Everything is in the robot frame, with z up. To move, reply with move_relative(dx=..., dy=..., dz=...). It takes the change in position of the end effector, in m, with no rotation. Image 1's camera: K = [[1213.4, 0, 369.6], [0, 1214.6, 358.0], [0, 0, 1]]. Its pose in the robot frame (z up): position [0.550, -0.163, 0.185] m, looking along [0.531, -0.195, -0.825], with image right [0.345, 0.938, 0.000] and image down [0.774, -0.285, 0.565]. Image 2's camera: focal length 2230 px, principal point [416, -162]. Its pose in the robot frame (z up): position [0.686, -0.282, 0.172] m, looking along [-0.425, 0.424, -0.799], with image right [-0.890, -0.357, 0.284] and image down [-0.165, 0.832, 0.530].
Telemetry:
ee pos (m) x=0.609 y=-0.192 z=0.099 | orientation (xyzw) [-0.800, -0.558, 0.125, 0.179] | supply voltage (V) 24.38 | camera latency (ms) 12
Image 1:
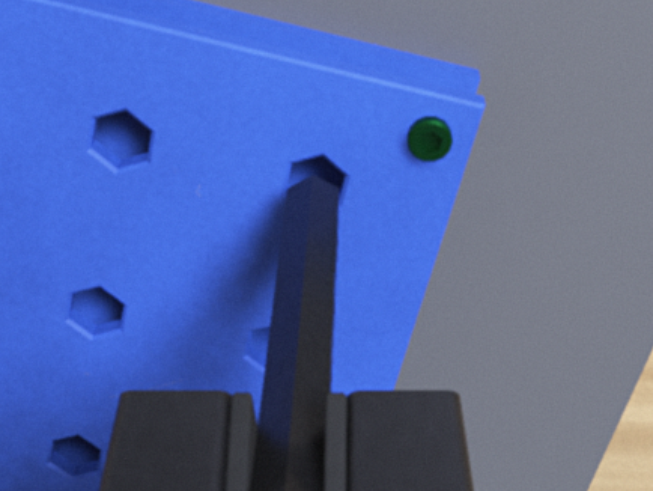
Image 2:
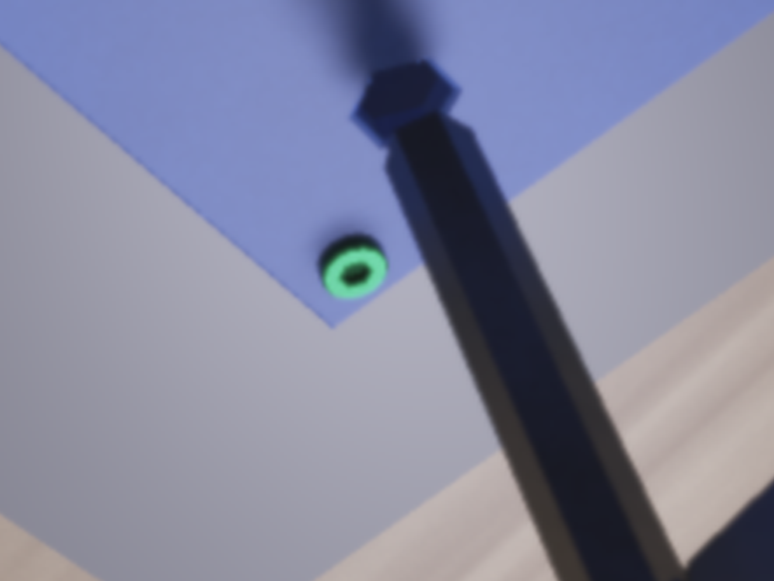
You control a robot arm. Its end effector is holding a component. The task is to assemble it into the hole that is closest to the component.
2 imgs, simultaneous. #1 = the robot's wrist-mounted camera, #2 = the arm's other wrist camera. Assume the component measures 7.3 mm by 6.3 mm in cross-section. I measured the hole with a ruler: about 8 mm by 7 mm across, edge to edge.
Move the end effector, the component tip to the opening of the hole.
move_relative(dx=0.000, dy=0.000, dz=-0.005)
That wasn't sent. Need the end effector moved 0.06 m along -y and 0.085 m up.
move_relative(dx=0.000, dy=-0.060, dz=0.085)
